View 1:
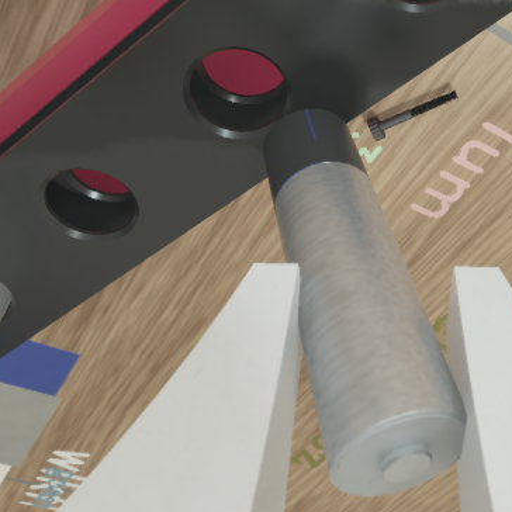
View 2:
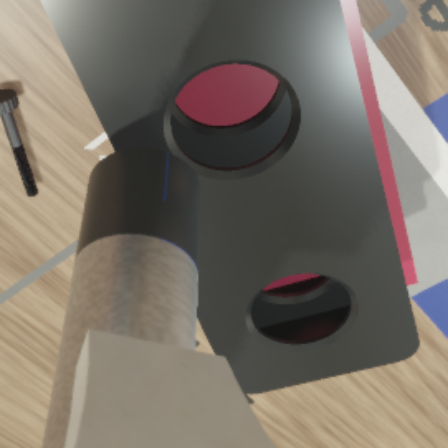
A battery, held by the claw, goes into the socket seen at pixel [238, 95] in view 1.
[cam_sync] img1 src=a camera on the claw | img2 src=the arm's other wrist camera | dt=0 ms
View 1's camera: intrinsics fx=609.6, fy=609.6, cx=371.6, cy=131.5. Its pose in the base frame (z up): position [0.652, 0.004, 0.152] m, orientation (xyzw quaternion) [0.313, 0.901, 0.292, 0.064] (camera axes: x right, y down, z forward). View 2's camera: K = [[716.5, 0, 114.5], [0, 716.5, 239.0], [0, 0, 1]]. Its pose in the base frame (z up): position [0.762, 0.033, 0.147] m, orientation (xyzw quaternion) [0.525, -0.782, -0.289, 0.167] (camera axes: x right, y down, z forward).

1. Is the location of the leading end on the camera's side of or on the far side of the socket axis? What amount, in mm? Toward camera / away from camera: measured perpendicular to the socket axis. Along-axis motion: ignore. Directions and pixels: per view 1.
far side, 7.8 mm
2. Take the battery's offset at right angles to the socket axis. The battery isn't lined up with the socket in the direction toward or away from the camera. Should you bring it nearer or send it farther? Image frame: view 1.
Nearer
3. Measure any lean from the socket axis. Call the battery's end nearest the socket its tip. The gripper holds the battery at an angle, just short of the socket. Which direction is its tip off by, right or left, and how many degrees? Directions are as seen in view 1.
Left, 11.2 degrees
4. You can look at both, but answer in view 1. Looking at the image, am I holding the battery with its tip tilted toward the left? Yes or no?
Yes
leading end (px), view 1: (307, 145)
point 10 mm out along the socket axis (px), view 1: (231, 123)
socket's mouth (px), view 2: (231, 123)
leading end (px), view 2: (144, 187)
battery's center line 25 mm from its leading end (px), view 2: (131, 315)
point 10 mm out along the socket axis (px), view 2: (237, 158)
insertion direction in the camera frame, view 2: [0.04, -0.63, 0.78]
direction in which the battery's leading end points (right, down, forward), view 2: [0.10, -0.76, 0.64]
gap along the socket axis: 3.5 mm
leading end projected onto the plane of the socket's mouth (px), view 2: (144, 175)
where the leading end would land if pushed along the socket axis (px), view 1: (307, 136)
